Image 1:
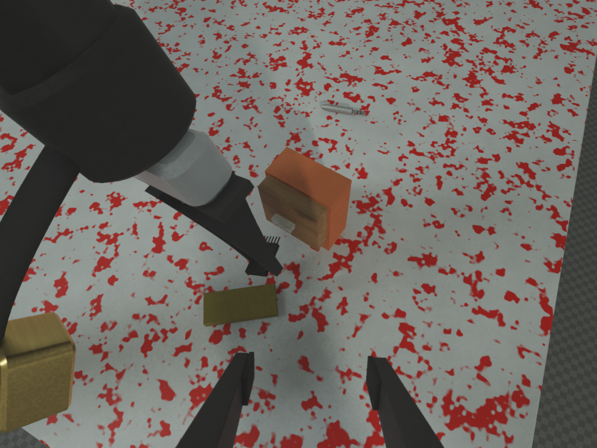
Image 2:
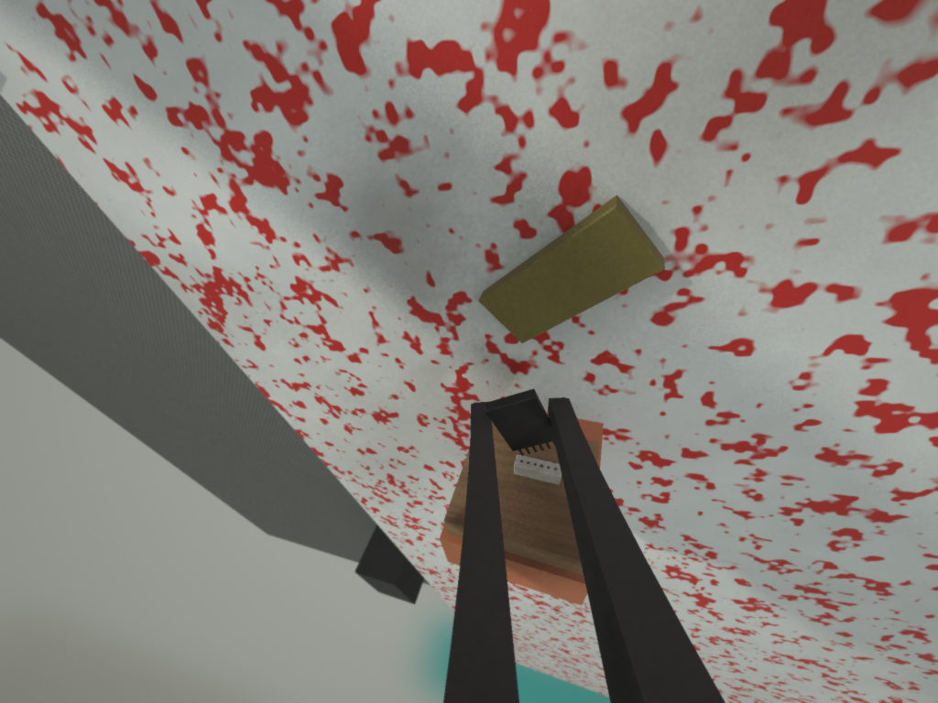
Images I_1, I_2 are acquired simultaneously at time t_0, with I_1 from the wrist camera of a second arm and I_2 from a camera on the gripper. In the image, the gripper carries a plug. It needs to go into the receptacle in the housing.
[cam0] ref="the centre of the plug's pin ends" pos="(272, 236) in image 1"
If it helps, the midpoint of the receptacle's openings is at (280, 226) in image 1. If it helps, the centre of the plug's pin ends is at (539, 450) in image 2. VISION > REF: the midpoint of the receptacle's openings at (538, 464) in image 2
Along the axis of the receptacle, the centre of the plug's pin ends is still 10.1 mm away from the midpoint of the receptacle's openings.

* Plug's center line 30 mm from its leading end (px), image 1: (257, 270)
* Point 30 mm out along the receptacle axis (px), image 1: (255, 256)
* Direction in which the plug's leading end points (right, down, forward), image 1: [0.30, -0.78, 0.55]
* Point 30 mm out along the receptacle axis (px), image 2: (542, 417)
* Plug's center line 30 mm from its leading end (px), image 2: (512, 405)
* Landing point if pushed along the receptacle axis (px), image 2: (538, 464)
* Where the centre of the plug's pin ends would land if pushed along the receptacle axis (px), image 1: (280, 226)

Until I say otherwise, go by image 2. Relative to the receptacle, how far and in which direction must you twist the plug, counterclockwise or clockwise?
Twist it 19° clockwise.

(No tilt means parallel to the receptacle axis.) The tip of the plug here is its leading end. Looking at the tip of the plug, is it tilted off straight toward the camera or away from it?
Away

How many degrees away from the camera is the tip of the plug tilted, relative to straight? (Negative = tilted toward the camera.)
6°

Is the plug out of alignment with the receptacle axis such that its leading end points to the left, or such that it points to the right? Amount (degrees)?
Right, 18°

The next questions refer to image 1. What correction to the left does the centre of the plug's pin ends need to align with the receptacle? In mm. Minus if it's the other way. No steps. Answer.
0.0

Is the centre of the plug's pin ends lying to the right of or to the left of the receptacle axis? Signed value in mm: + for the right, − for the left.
0.0

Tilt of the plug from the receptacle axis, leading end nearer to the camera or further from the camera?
Further
